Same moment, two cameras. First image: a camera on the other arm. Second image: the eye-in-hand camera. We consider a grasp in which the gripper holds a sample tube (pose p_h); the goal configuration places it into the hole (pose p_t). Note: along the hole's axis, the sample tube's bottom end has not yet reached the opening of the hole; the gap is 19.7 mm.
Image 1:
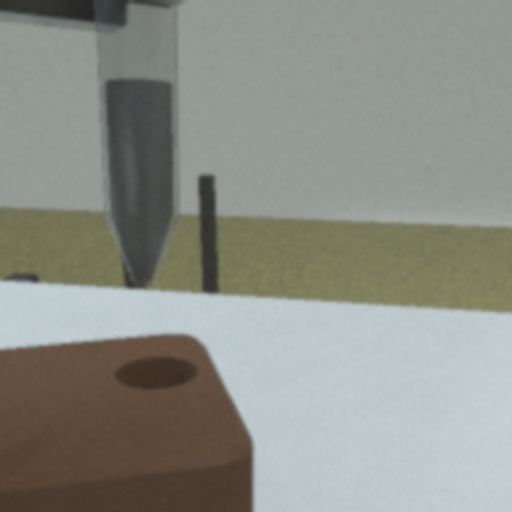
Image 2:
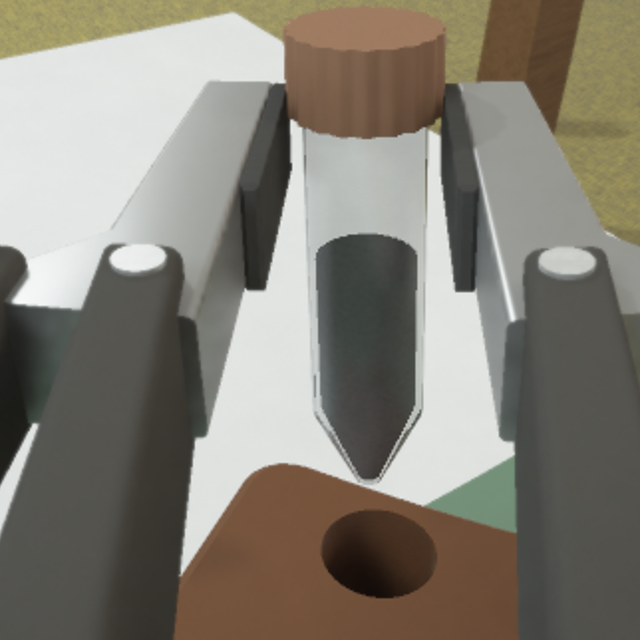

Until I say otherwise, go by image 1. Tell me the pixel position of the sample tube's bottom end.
x=144, y=285
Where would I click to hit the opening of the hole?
x=156, y=372
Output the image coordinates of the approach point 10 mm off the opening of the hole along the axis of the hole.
x=153, y=331
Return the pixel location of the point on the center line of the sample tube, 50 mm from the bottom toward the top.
x=137, y=32
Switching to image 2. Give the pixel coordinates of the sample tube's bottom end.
x=368, y=476
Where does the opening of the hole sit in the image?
x=379, y=552
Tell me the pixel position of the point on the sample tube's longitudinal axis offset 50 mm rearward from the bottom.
x=365, y=198
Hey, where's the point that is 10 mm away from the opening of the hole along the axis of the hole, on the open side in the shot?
x=387, y=518
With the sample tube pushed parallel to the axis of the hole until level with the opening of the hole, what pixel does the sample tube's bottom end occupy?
x=354, y=548
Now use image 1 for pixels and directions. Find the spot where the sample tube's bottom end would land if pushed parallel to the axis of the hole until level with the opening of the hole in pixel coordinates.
x=151, y=366
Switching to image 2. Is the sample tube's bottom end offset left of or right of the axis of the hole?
Left
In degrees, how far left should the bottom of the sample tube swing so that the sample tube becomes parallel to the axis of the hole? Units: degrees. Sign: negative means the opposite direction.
9
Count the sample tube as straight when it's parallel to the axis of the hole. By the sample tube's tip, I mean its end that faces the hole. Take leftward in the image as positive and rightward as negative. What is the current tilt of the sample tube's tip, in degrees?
-9°
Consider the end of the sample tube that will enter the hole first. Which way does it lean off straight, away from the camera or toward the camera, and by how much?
Toward the camera, 6°
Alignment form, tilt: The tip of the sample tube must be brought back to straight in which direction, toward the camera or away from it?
The tip must be brought back 6° away from the camera.
